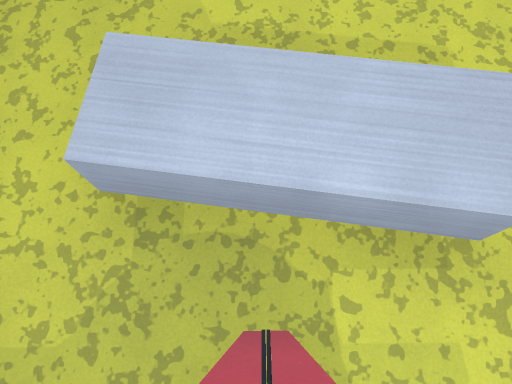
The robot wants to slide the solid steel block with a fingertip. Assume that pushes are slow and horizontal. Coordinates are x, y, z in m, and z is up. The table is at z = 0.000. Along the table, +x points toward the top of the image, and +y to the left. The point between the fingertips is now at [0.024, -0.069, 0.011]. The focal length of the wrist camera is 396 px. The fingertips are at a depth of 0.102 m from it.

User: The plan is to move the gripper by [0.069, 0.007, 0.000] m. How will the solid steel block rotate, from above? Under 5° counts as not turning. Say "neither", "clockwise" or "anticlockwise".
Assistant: clockwise
